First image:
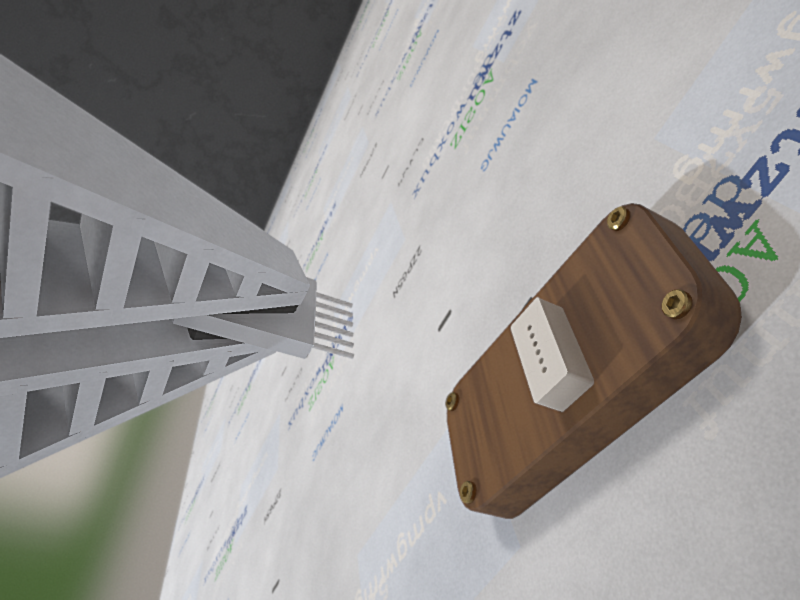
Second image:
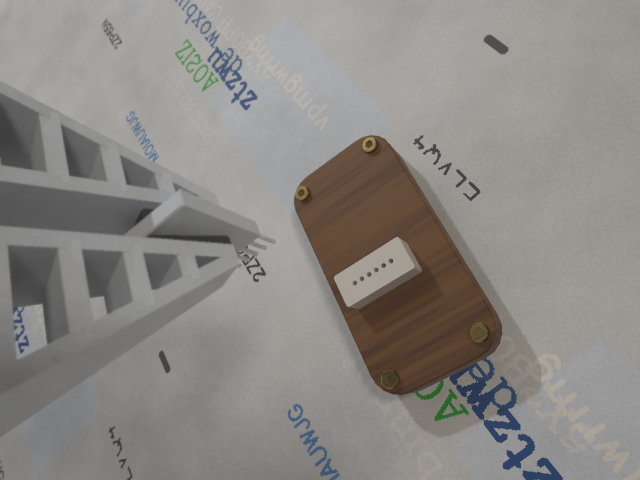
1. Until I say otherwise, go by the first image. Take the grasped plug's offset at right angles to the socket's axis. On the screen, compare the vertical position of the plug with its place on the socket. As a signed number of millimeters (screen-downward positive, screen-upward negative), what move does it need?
-8.8 mm
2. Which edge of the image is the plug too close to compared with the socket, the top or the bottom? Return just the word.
bottom
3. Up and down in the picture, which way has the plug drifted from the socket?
Down
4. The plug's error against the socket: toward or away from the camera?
Toward
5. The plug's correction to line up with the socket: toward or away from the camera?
Away
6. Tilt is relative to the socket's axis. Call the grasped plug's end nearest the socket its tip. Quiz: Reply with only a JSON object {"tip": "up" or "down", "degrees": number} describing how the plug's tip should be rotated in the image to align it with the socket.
{"tip": "down", "degrees": 2}
